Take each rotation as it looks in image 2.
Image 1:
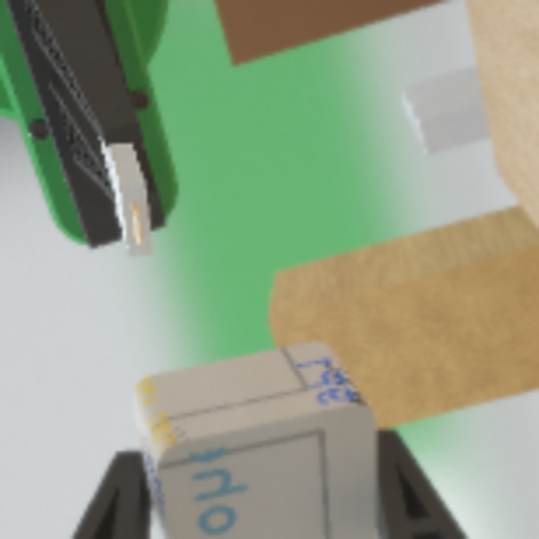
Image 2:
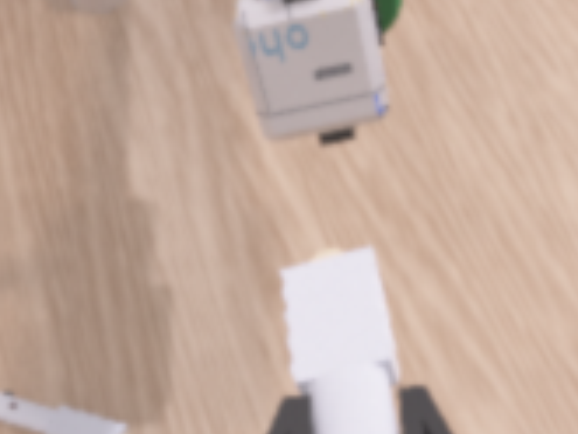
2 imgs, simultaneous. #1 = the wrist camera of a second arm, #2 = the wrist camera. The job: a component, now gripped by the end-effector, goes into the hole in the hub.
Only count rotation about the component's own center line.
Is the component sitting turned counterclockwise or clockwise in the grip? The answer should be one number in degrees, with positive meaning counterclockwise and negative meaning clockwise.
9.3
